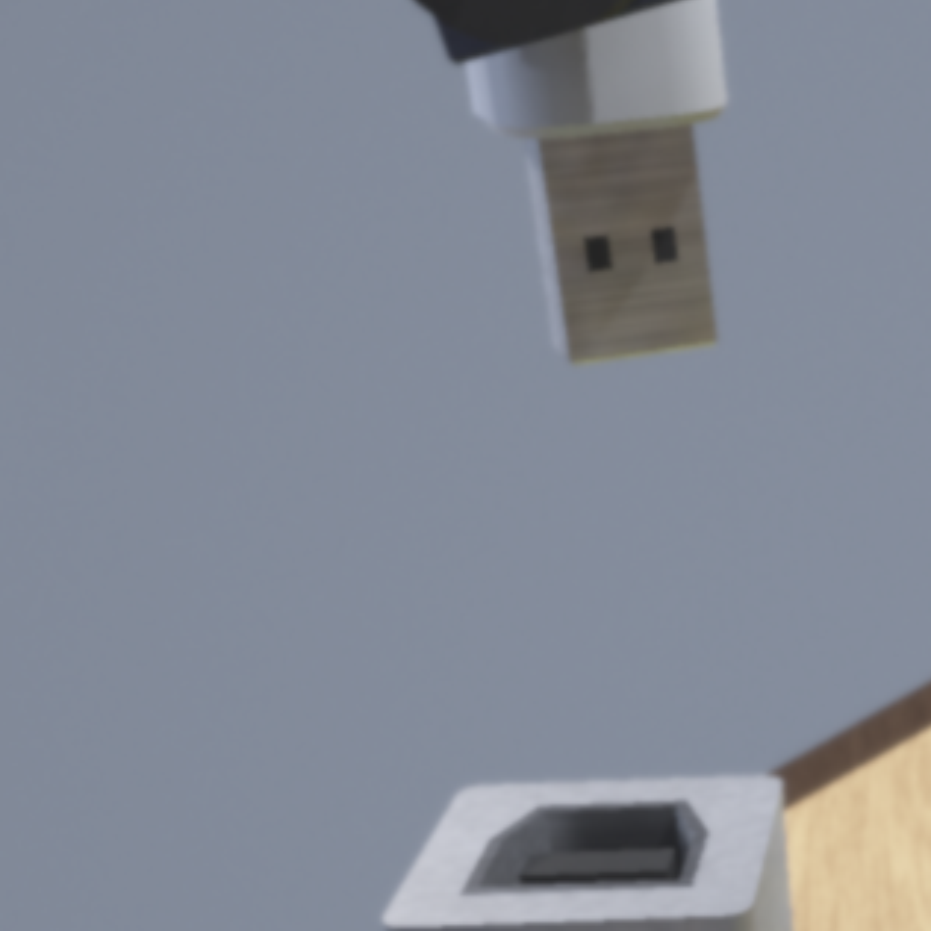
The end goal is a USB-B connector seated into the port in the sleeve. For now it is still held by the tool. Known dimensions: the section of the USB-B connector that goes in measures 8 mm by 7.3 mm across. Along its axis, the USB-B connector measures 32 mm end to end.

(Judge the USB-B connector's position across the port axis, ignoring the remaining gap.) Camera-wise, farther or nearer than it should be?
Farther

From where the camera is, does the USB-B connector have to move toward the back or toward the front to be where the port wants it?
front

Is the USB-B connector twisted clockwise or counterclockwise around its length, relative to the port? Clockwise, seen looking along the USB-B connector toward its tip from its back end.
counterclockwise

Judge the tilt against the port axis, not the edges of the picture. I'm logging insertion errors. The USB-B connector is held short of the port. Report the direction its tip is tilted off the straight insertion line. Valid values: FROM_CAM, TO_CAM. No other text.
FROM_CAM

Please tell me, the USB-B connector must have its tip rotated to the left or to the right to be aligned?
To the left.

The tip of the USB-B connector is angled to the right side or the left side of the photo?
It is angled to the right side.
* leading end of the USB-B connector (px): [629, 342]
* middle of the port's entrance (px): [595, 845]
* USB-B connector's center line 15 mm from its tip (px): [592, 59]
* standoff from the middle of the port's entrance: 16.2 mm
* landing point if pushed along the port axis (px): [657, 621]
